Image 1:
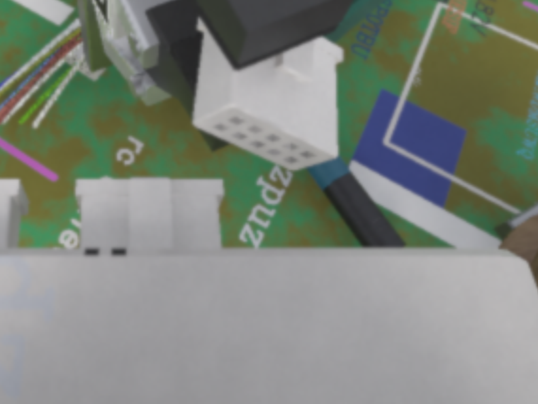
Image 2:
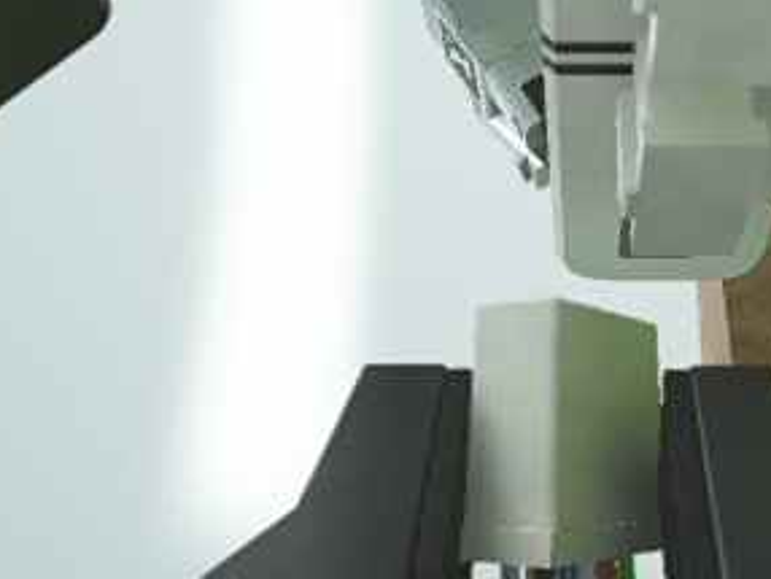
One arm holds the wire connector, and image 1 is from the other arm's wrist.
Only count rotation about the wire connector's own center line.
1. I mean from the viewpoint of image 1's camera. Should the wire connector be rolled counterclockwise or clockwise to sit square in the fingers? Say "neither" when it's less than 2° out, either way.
counterclockwise

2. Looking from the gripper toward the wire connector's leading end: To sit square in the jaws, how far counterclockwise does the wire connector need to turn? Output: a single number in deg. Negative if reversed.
-31

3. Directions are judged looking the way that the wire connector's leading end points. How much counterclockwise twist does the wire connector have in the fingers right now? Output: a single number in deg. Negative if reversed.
31

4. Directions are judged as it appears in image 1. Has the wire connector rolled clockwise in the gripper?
yes
